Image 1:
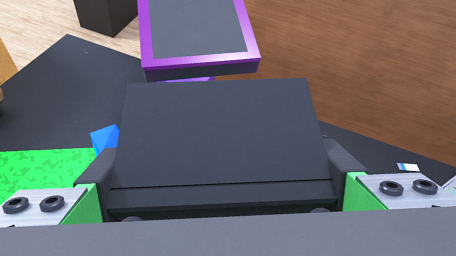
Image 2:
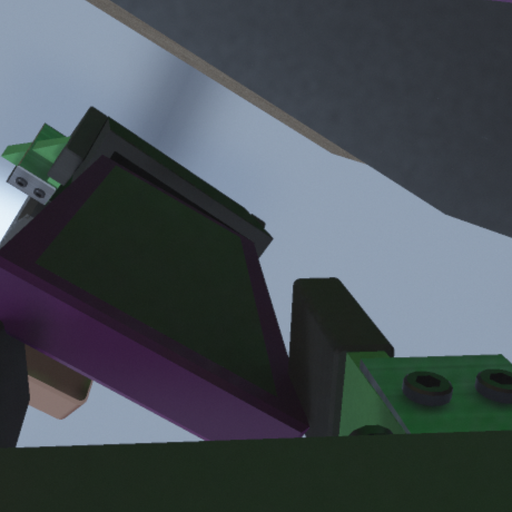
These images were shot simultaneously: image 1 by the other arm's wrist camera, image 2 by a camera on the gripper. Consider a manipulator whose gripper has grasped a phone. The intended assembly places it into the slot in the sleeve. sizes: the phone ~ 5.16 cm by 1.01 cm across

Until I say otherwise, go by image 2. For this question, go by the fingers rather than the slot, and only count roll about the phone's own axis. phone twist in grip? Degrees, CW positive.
+31°
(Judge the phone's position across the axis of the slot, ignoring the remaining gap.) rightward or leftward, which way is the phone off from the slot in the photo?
leftward
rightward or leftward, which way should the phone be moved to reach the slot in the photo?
rightward
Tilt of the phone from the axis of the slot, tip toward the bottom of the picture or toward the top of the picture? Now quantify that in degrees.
down, 1°
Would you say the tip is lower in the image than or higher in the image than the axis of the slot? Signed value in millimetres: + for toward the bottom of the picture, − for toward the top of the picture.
-5.6
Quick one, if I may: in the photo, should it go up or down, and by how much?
Down, 5.6 mm
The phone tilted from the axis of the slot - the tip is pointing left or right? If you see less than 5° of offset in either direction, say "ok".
right
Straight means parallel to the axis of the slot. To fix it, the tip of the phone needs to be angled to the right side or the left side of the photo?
It needs to be angled to the left side.
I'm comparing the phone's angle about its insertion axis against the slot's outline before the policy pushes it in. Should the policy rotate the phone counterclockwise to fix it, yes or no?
No.
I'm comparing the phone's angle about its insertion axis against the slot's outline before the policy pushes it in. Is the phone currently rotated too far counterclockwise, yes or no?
Yes.
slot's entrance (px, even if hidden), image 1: (217, 99)
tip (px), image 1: (203, 71)
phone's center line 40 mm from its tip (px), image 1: (191, 9)
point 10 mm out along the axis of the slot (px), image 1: (216, 80)
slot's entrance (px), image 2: (174, 216)
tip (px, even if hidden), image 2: (170, 212)
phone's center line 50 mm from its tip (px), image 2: (161, 262)
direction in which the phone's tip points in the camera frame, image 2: [0.05, -0.29, 0.95]
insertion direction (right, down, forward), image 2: [-0.10, -0.31, 0.95]
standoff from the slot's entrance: 17.8 mm
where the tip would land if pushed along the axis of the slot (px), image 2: (164, 199)
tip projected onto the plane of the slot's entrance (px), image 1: (203, 104)
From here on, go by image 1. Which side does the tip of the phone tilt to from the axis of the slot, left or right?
right
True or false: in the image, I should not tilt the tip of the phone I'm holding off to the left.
False
